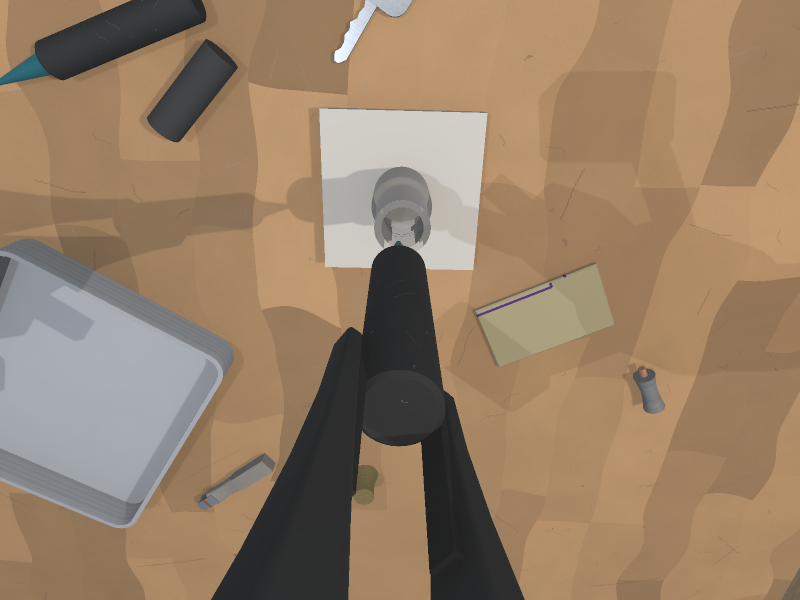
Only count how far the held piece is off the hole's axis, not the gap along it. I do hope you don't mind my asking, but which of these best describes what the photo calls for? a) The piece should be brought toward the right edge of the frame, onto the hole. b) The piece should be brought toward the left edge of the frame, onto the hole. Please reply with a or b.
a
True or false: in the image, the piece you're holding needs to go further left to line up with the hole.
False
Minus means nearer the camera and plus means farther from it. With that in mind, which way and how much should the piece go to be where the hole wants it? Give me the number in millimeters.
-1.8 mm
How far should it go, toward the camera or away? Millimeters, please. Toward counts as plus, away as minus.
+1.8 mm
